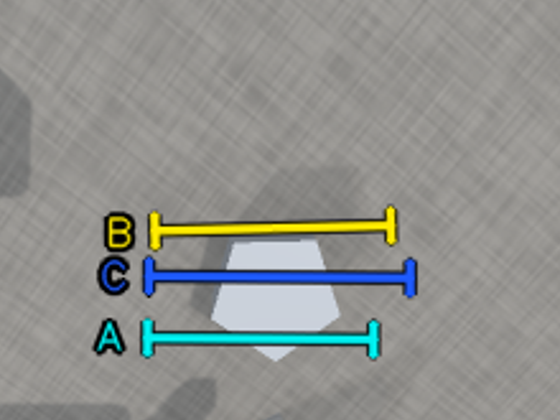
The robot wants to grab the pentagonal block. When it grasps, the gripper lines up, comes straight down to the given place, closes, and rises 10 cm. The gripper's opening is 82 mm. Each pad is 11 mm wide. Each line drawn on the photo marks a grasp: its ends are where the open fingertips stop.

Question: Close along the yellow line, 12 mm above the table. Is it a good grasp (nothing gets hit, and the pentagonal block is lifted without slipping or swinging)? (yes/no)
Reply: yes
